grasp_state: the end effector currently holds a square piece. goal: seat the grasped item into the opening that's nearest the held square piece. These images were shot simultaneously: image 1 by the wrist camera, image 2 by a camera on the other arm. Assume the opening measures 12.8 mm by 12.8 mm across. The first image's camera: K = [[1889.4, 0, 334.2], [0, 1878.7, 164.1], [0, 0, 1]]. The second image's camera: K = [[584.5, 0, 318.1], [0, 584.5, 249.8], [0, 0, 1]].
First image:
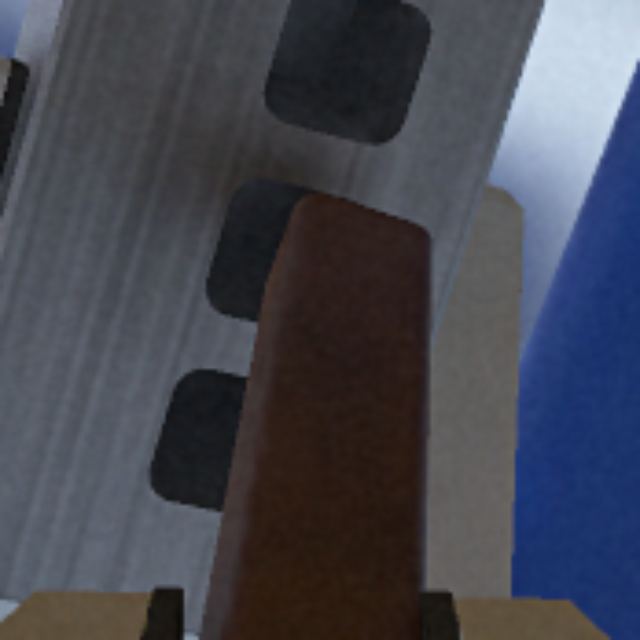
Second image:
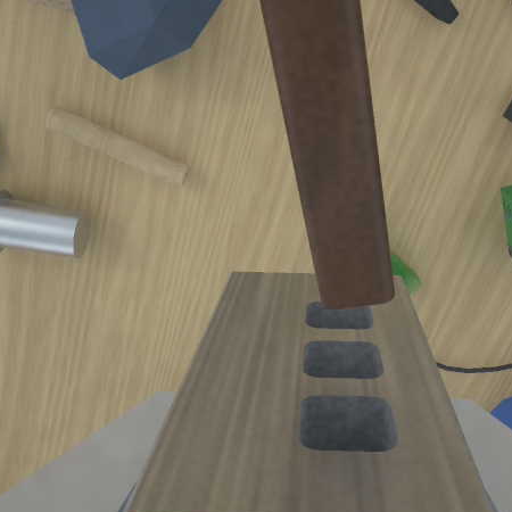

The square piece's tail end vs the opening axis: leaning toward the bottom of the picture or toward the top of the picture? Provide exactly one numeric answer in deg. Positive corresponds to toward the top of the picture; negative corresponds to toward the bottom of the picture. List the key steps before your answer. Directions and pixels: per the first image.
Tip at [348, 266]
30 mm back along its center line: [326, 472]
If it were straight, that would be at [442, 394]
The difference has a component of 77.8 px toward the bottom of the picture
At about 14.09 px/mm, that's 77.8 / 14.09 = 5.5 mm
Its tail end leans asin(5.5 / 30) = 11° that way, so its tip points toward the top of the picture
=> -11
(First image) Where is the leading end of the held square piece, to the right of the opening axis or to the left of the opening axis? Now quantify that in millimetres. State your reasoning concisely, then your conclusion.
Tip at [348, 266], opening at [288, 257]
Gap along the axis ≈ 11.3 mm
Pushed straight in, it lands at [320, 229]
Its miss has a component of 32.9 px right
Scale that way ≈ 11.36 px/mm
Offset = 32.9 / 11.36 = 2.9 mm
=> right, 2.9 mm
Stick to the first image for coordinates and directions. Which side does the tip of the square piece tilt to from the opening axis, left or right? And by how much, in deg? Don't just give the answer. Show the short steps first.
Tip at [348, 266]
30 mm back along its center line: [326, 472]
If it were straight, that would be at [442, 394]
The difference has a component of 111.4 px left
At about 14.77 px/mm, that's 111.4 / 14.77 = 7.5 mm
Its tail end leans asin(7.5 / 30) = 14° that way, so its tip points right
=> right, 14 degrees
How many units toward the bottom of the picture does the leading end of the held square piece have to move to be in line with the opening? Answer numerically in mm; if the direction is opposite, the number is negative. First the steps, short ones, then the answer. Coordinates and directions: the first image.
Tip at [348, 266], opening at [288, 257]
Gap along the axis ≈ 11.3 mm
Pushed straight in, it lands at [320, 229]
Its miss has a component of 25.8 px toward the top of the picture
Scale that way ≈ 11.04 px/mm
Offset = 25.8 / 11.04 = 2.3 mm
=> +2.3
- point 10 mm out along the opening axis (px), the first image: [309, 291]
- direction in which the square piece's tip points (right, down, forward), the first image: [0.06, -0.41, 0.91]
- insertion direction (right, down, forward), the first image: [-0.20, -0.23, 0.95]
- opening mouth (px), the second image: [342, 358]
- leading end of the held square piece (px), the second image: [356, 287]
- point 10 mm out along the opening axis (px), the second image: [344, 301]
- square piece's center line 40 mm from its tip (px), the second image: [315, 32]
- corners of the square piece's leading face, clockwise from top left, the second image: [323, 273], [386, 264], [393, 302], [324, 311]
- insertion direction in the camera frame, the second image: [-0.02, 0.95, 0.30]
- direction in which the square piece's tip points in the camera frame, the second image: [0.16, 0.84, 0.52]
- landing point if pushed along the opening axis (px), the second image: [353, 350]
